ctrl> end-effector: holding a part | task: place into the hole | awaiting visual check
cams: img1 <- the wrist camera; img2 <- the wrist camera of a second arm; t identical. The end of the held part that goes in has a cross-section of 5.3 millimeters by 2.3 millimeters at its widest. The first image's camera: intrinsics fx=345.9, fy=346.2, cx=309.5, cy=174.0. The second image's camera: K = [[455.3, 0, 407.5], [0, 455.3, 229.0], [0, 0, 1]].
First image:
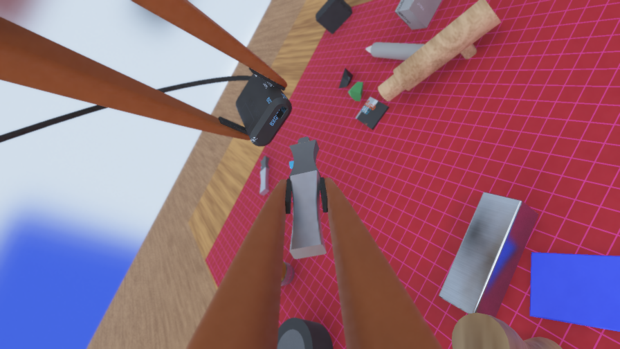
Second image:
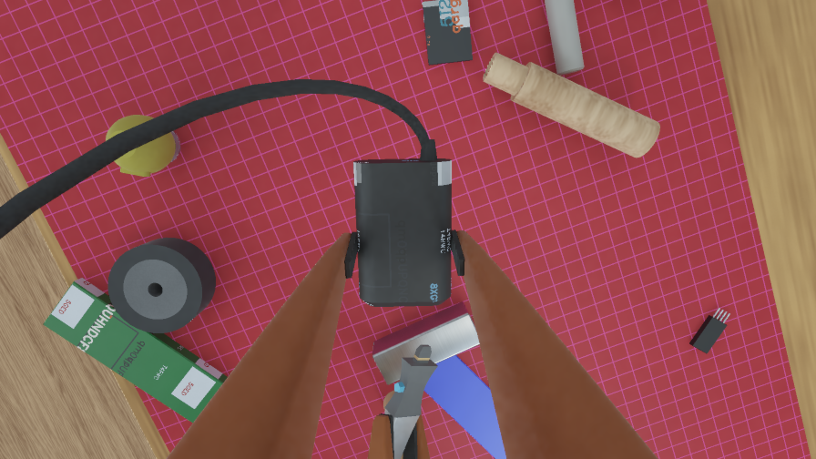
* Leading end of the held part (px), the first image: (304, 138)
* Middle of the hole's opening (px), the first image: (281, 112)
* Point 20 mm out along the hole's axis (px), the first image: (293, 130)
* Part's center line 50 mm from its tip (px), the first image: (307, 228)
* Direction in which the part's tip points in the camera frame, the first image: [-0.04, -0.72, 0.69]
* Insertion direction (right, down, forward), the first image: [-0.34, -0.55, 0.77]
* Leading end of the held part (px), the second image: (425, 345)
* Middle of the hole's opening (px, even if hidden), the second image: (429, 300)
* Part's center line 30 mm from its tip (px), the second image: (398, 423)
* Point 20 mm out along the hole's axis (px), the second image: (429, 356)
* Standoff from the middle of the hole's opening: 0.020 m
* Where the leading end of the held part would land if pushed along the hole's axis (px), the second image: (425, 292)
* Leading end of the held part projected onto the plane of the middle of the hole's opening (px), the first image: (291, 120)
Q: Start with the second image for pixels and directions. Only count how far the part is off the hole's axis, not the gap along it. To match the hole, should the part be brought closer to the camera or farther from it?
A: Closer
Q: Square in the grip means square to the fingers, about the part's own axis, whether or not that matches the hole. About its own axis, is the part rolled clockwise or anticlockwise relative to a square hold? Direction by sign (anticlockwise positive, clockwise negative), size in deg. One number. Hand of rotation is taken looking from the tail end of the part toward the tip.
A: 15
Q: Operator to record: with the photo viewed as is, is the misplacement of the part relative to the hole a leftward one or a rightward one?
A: Leftward
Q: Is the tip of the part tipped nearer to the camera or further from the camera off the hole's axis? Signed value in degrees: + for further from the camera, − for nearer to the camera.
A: 8
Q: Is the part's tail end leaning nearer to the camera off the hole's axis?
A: Yes
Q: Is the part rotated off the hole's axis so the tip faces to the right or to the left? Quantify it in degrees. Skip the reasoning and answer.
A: Right, 19 deg
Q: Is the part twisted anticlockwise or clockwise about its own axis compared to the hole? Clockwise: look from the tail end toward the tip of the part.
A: Clockwise
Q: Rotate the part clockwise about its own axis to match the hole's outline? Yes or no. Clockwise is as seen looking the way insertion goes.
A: No
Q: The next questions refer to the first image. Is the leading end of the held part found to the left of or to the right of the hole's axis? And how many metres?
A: Right, 0.005 m
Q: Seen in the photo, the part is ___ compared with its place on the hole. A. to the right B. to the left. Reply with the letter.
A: A
